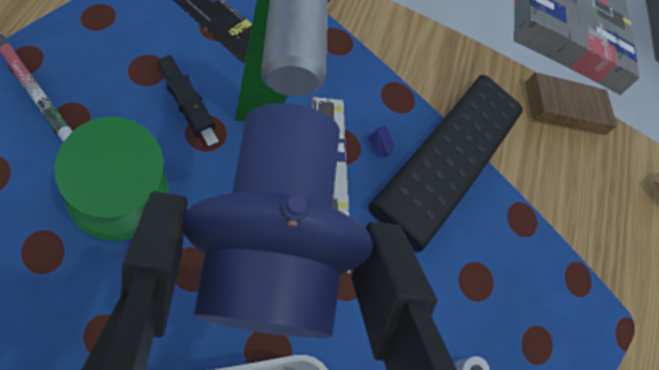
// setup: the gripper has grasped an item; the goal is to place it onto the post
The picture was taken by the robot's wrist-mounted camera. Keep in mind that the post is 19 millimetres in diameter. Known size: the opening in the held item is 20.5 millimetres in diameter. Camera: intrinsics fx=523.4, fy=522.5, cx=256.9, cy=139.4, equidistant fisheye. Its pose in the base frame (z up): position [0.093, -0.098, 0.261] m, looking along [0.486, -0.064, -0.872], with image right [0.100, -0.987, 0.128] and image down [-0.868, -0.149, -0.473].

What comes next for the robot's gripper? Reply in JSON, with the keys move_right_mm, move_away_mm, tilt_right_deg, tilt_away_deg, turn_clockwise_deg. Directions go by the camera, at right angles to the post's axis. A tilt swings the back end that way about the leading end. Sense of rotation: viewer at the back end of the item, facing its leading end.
{"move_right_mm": -0.9, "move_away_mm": 5.0, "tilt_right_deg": 3, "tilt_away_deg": -4, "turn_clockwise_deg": 0}

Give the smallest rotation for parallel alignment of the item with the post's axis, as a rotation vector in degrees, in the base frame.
[0, 5, 3]

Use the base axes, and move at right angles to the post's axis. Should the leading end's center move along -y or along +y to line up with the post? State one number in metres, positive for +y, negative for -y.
0.000

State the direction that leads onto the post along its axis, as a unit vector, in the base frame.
[1.00, 0.00, 0.00]

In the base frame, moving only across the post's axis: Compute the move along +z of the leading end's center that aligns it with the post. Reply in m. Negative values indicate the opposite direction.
-0.005

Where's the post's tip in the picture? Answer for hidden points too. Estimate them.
(292, 81)

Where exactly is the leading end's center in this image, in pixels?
(292, 126)

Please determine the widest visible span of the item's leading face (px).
95

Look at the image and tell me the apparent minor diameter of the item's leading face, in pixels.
43

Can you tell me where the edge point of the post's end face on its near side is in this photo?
(294, 66)

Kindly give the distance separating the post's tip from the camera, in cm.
15.3 cm

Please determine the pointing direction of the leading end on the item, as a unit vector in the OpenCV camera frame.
[0.15, -0.90, 0.42]

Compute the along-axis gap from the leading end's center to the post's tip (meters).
0.018

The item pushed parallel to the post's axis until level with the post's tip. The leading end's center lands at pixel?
(296, 71)

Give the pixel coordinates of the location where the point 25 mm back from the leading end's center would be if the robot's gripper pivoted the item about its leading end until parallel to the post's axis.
(285, 214)
